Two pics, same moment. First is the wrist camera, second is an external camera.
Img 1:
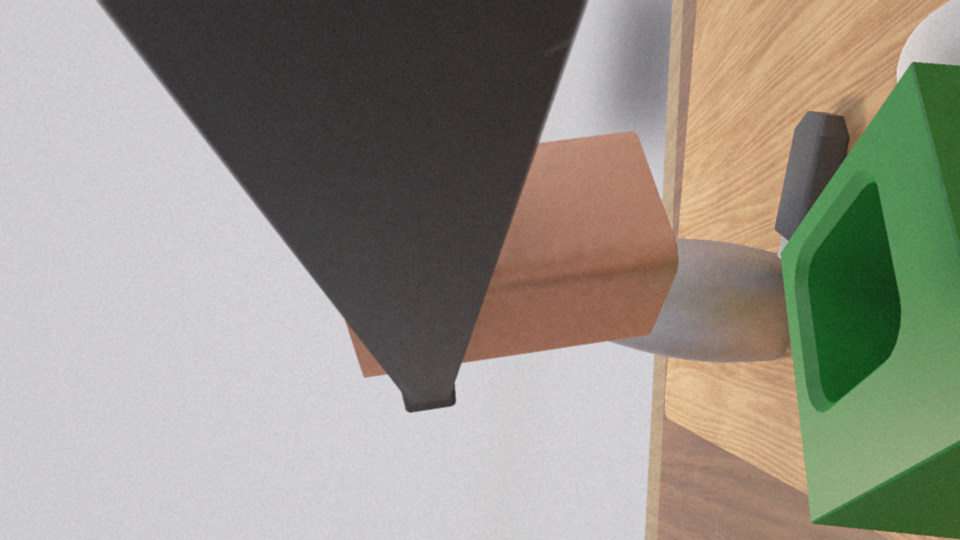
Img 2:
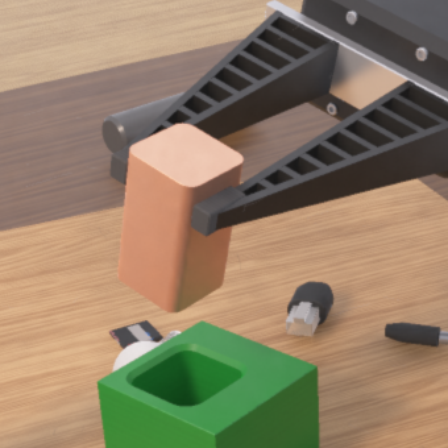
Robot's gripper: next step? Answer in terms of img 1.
Swing the held piece's rear end 13° up in the image and 8° farther from the camera, pivoting on its tip. Move the held piece 7.2 mm down in the image and 1.5 mm closer to the camera. Then push it straight in.
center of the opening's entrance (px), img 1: (839, 294)
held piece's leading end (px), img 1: (640, 235)
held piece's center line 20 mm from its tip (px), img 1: (533, 250)
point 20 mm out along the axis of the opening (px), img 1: (727, 283)
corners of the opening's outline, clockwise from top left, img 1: (866, 166), (900, 336), (813, 410), (795, 263)
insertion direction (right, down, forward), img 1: [0.99, 0.09, -0.04]
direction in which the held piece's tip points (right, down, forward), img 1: [0.99, -0.14, 0.08]
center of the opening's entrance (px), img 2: (186, 373)
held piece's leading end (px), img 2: (170, 279)
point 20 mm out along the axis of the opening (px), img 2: (182, 327)
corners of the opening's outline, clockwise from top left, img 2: (124, 378), (185, 342), (248, 369), (188, 407)
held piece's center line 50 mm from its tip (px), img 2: (185, 163)
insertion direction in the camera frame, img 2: [0.02, 0.85, 0.52]
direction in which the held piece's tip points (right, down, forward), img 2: [-0.18, 0.74, 0.65]
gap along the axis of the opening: 36.3 mm
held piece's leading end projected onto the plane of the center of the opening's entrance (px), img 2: (178, 365)
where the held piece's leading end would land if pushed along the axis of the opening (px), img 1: (840, 254)
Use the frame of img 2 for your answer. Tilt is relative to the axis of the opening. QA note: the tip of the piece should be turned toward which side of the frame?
Right
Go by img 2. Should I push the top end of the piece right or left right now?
Left
